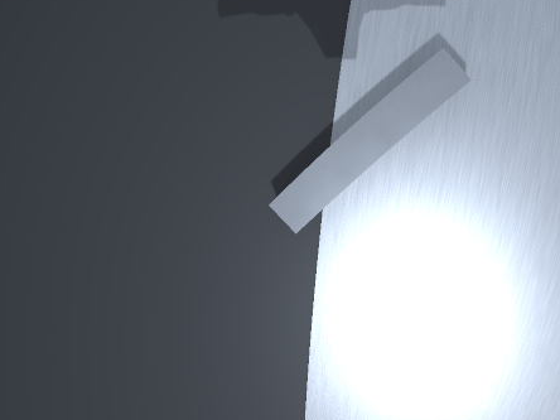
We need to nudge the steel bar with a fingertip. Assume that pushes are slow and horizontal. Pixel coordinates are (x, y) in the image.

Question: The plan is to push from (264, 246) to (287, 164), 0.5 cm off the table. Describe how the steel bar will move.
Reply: It slides, and turns clockwise by about 15° (seen from above).
